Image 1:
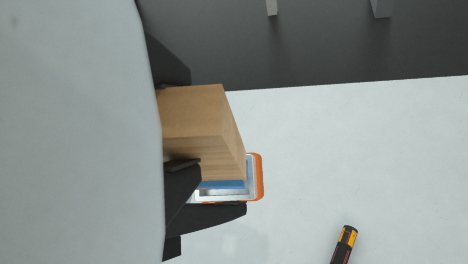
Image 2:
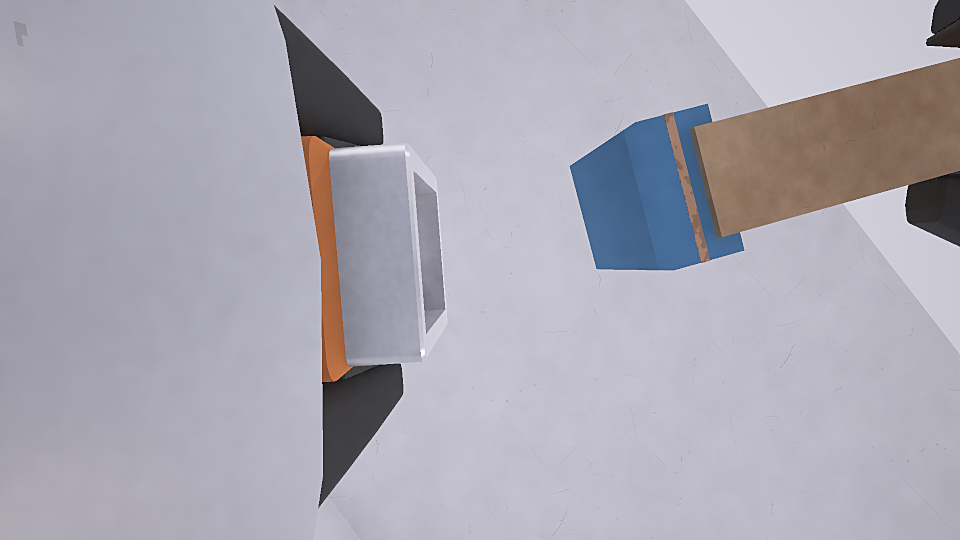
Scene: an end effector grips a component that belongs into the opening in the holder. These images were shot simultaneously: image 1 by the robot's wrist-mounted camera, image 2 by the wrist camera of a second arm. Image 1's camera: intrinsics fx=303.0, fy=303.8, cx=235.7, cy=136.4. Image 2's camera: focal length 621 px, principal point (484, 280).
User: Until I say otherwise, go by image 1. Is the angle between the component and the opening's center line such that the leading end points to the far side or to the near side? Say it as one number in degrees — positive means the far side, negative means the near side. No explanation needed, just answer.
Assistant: 7
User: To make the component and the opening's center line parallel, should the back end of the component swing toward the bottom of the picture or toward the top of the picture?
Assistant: Down
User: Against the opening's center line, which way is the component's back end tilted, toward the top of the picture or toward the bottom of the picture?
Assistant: Up
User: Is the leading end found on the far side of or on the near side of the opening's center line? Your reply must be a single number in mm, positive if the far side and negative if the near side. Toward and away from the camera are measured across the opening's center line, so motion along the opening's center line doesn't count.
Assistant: -3.5
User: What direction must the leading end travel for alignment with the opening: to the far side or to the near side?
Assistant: Far side
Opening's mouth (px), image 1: (223, 178)
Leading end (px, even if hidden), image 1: (215, 170)
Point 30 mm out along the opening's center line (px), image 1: (204, 179)
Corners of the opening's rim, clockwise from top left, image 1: (197, 162), (247, 159), (249, 194), (199, 196)
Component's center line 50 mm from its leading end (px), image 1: (184, 138)
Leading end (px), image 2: (607, 210)
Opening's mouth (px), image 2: (432, 251)
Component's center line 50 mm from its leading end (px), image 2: (922, 125)
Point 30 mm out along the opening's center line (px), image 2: (651, 236)
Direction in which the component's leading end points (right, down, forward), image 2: [-0.96, 0.26, -0.10]
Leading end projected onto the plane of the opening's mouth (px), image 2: (432, 223)
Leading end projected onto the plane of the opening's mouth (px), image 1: (228, 170)
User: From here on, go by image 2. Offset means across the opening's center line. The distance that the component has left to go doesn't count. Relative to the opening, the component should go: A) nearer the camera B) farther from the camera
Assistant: A
